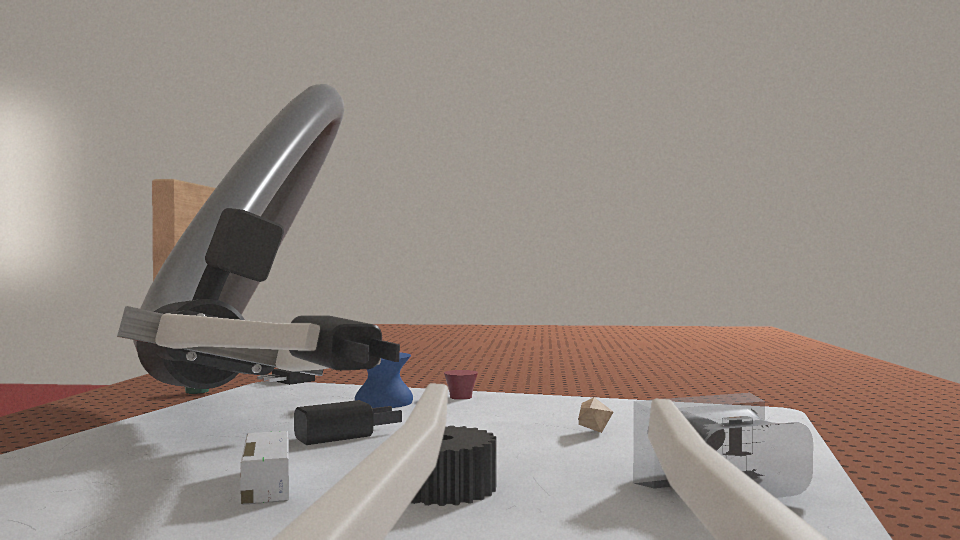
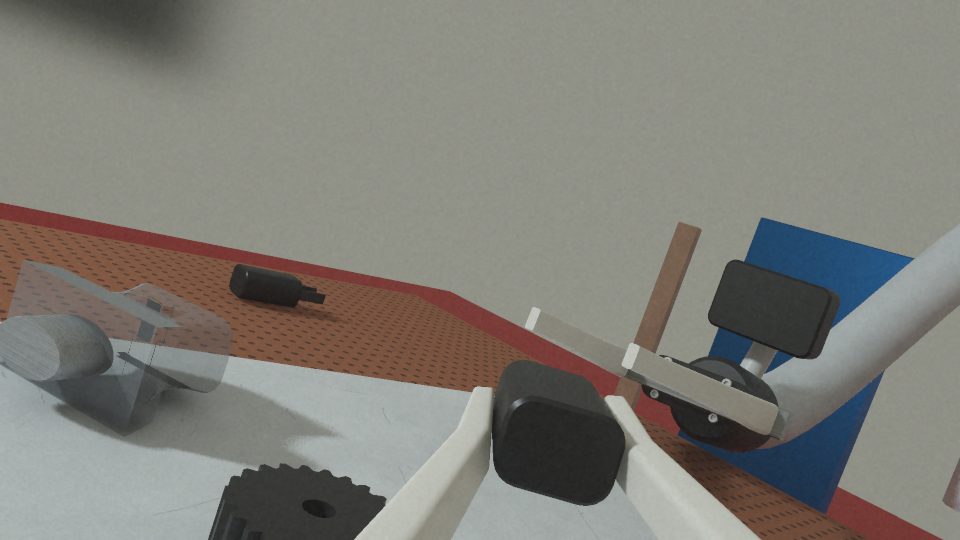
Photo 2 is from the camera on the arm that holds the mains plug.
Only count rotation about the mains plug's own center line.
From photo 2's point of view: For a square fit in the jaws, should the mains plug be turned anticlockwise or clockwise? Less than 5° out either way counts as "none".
anticlockwise
